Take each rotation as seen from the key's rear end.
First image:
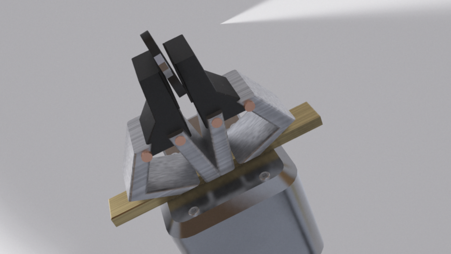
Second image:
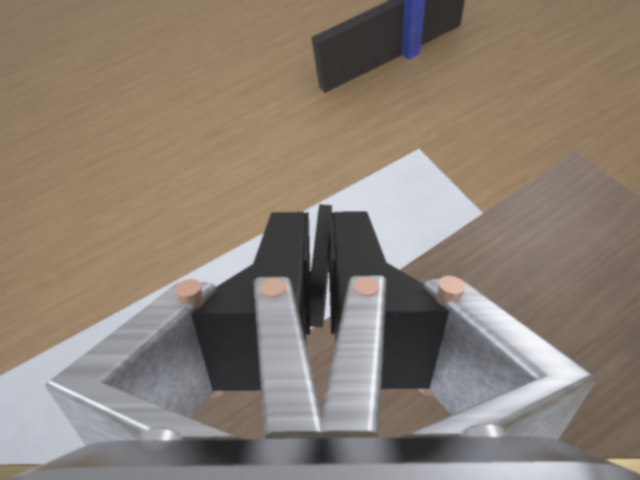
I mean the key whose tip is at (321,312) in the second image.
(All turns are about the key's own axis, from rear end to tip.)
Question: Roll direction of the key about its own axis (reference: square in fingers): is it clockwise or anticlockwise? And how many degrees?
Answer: Clockwise, 6.0°
